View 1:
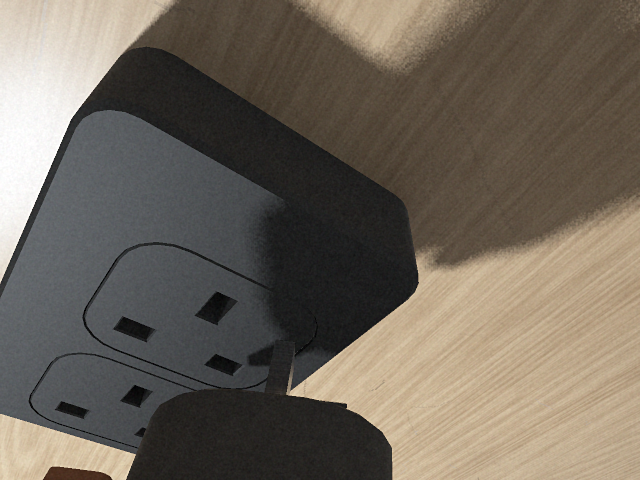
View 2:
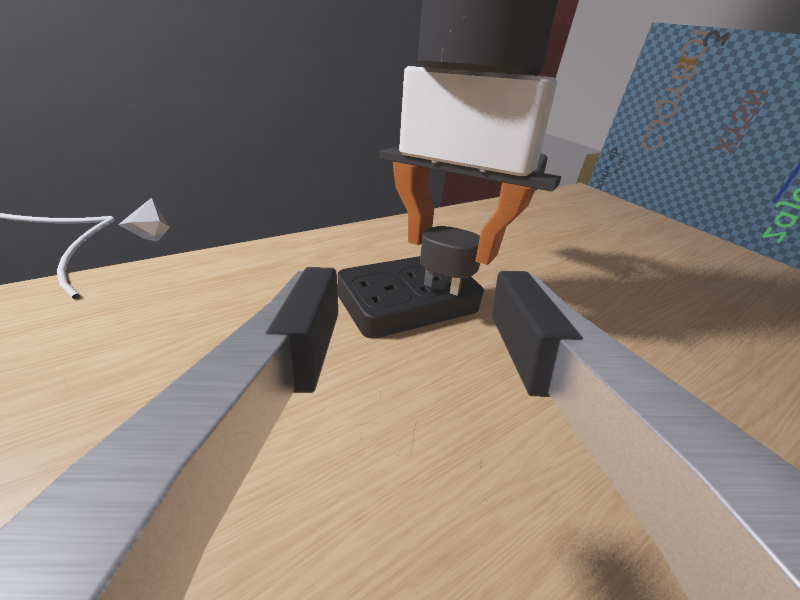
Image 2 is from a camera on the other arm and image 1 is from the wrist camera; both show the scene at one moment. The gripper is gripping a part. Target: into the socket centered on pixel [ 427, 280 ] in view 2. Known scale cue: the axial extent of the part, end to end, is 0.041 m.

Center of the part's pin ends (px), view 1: (284, 373)
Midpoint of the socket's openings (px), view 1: (200, 327)
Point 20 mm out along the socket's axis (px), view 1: (179, 413)
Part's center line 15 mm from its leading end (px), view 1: (273, 438)
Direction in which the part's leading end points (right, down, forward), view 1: [0.10, -0.62, 0.78]
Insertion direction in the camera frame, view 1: [0.02, -0.67, 0.74]
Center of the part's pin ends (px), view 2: (446, 284)
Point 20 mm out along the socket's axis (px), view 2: (431, 259)
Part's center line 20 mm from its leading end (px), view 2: (449, 262)
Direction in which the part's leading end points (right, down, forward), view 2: [-0.07, 0.86, 0.51]
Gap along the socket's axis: 6 mm
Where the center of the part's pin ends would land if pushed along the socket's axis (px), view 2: (444, 291)
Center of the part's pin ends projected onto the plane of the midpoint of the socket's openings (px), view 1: (286, 349)

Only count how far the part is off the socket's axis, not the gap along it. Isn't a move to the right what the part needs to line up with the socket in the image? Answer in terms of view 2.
No

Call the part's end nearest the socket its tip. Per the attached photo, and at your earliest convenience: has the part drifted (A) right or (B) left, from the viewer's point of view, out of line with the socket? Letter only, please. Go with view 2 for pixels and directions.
A

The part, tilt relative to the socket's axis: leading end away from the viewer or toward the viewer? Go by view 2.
Toward

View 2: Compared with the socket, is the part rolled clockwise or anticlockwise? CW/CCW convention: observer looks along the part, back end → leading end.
Anticlockwise

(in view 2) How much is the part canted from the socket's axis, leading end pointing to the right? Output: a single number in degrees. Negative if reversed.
3

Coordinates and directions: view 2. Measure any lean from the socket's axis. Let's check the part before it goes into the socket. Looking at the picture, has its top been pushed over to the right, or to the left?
Left

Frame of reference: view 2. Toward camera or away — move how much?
12 mm away from the camera.

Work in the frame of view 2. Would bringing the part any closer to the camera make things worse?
Yes
